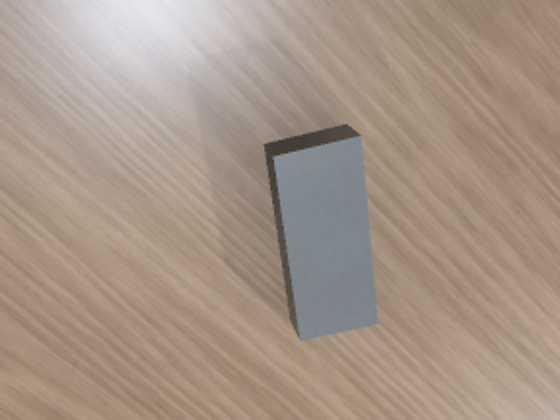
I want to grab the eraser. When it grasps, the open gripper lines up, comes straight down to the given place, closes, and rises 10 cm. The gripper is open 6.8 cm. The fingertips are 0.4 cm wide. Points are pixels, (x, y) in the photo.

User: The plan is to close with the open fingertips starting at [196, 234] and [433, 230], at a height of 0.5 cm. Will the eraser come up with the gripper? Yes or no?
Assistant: Yes
